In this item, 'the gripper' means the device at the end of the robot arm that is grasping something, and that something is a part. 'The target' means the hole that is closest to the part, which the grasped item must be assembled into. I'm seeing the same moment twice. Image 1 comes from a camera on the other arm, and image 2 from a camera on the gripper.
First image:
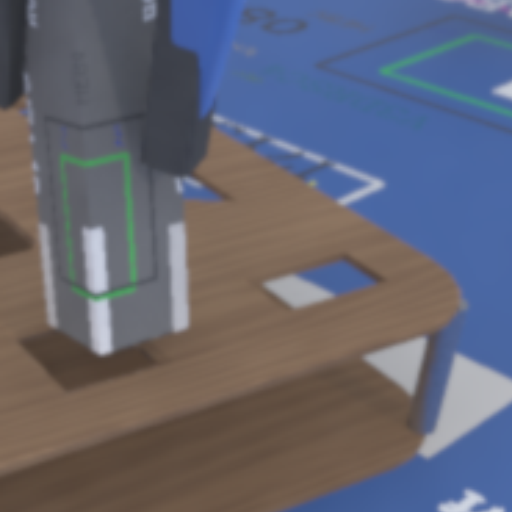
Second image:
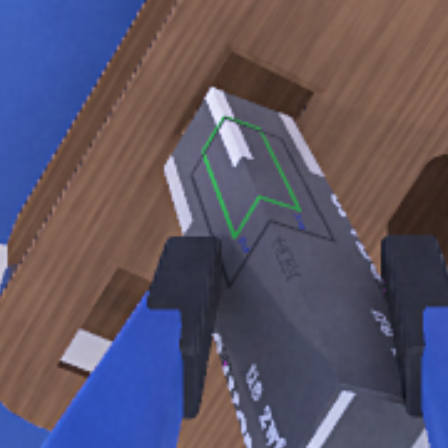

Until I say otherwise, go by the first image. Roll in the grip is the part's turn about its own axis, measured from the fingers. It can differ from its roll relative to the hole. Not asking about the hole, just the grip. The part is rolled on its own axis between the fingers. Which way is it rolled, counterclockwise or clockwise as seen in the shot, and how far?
Clockwise, 32°

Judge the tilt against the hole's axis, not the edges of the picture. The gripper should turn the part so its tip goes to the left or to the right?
So the tip goes to the left.

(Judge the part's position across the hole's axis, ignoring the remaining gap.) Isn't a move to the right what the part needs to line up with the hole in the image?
No

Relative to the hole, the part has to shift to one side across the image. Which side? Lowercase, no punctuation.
left

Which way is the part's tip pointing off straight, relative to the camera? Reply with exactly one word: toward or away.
toward

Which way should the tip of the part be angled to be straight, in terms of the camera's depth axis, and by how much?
Away from the camera, 10°
